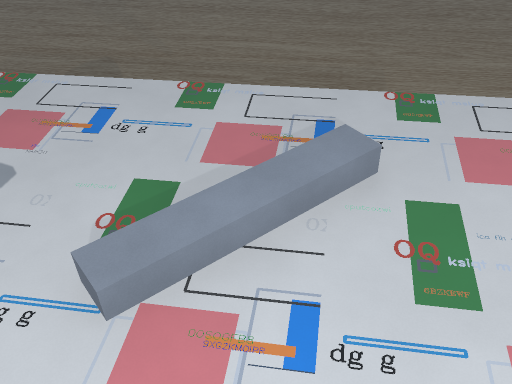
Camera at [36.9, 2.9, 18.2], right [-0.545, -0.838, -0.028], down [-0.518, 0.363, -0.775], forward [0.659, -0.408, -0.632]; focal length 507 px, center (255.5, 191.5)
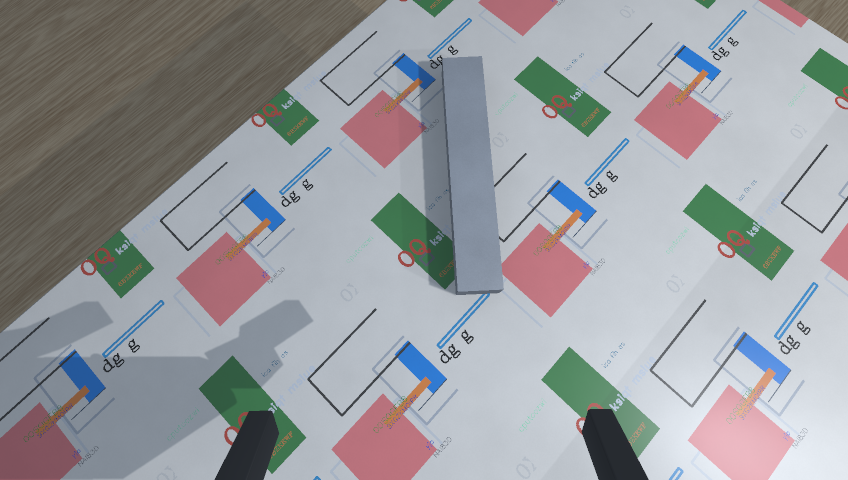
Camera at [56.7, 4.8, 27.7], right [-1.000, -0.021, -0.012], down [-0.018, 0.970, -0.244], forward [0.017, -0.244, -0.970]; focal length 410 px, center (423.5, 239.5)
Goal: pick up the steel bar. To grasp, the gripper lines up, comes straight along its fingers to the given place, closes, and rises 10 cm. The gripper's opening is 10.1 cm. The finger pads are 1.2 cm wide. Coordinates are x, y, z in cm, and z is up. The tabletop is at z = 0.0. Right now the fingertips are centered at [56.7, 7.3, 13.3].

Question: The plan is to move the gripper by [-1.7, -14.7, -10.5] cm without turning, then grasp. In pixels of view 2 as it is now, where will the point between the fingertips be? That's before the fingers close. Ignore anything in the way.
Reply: [459, 153]

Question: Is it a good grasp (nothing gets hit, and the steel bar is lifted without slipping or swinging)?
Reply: No.

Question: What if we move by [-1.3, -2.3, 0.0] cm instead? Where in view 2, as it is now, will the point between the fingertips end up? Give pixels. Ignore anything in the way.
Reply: [467, 350]

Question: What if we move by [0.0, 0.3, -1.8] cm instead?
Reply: [429, 421]

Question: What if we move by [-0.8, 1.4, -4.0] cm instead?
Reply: [447, 439]

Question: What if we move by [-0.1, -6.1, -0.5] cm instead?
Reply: [435, 244]

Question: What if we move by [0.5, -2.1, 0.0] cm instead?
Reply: [416, 355]

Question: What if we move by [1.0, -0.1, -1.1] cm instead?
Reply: [402, 412]

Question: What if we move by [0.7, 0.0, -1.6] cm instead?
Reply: [410, 413]

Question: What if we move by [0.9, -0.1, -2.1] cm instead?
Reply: [406, 408]
